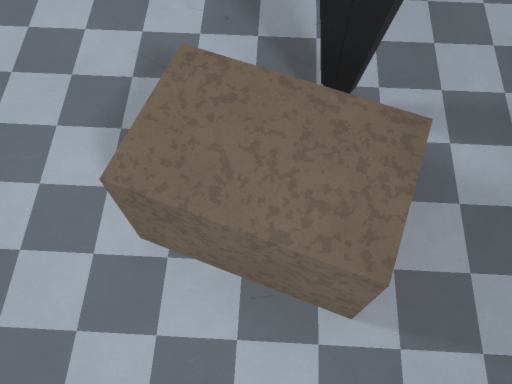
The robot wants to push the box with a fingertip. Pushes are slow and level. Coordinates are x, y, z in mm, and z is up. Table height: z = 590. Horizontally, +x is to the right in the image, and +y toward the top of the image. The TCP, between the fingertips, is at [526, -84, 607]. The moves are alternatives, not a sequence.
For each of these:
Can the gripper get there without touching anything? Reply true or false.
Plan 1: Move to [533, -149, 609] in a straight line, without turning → false
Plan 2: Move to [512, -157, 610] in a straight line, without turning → false
